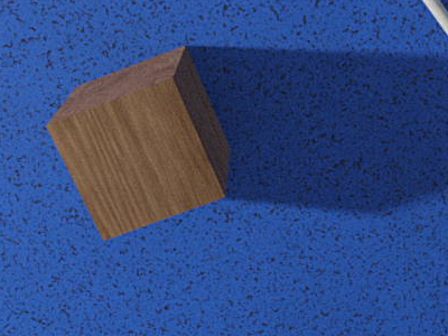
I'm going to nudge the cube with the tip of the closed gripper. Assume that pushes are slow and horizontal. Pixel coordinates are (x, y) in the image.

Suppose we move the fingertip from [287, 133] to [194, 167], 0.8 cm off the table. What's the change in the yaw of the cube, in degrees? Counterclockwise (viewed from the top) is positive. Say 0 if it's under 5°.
-41
